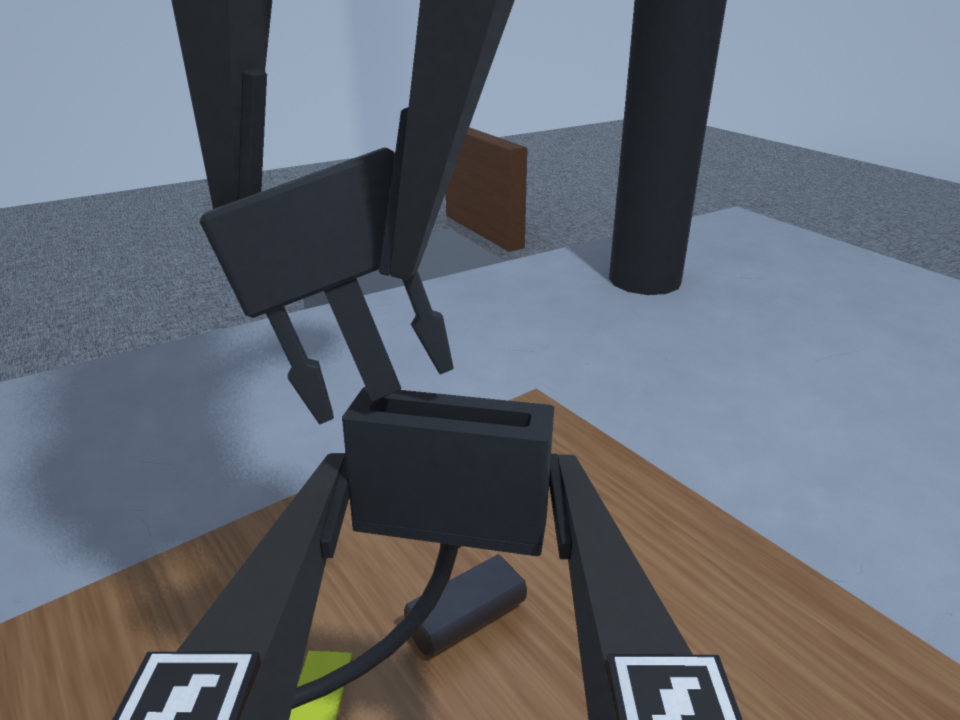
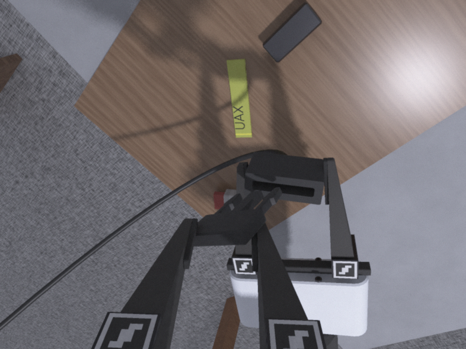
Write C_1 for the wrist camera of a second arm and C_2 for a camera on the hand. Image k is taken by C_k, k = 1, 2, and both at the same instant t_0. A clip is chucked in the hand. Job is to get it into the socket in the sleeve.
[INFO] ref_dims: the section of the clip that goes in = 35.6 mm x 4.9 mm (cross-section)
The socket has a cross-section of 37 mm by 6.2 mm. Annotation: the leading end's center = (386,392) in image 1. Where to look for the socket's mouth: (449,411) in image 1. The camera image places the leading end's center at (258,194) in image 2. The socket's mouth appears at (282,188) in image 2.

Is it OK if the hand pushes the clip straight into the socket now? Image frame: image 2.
No. Tilt the clip's rear end 18 degrees right and 4 degrees towards the camera, pivoting on its leading end. Twist it 27 degrees clockwise, as seen from its rear end. Move the clip 13.4 mm right and 4.7 mm towards the camera. Then guide it straight in.
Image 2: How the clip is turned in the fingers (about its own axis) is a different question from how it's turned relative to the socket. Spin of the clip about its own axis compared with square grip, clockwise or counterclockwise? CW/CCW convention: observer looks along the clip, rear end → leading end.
counterclockwise
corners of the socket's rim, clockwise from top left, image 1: (376,397), (532,413), (528,427), (367,410)
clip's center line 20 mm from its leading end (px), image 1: (352,312)
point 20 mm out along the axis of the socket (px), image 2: (279,206)
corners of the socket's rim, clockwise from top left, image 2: (252,180), (315,188), (313,197), (251,189)
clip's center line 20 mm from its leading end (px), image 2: (241,210)
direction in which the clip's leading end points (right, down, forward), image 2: [0.52, -0.41, 0.75]
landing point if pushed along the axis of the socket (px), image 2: (259,190)
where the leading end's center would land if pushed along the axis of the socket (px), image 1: (387,412)
